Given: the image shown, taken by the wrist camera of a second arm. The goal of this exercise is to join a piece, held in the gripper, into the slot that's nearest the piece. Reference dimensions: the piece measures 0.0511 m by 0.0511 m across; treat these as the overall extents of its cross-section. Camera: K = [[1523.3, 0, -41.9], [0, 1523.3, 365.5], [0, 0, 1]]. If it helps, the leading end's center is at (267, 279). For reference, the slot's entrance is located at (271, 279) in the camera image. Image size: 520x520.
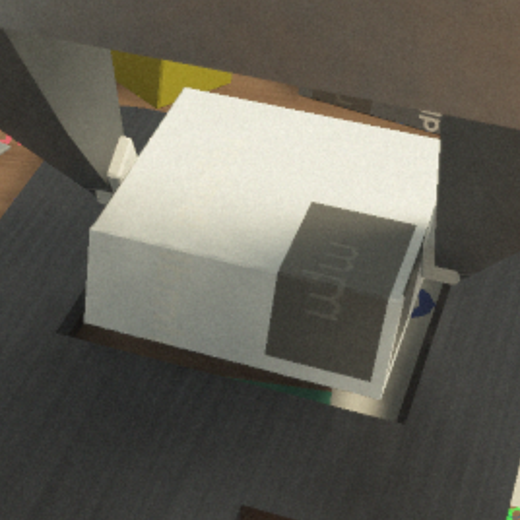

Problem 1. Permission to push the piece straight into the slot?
Not yet. Shift the piece 2.3 mm further from the camera. Then push it straight in.
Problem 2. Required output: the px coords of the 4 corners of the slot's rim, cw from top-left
(169, 168), (459, 232), (397, 415), (67, 330)
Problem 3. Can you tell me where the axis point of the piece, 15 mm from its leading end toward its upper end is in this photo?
(278, 209)
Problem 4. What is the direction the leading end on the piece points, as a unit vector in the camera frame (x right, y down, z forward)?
[0.01, 0.77, 0.64]
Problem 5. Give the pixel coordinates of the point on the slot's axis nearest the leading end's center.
(272, 272)
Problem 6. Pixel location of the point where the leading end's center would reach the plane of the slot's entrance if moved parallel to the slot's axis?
(266, 285)
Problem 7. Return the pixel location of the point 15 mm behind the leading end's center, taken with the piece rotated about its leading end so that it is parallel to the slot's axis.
(278, 209)
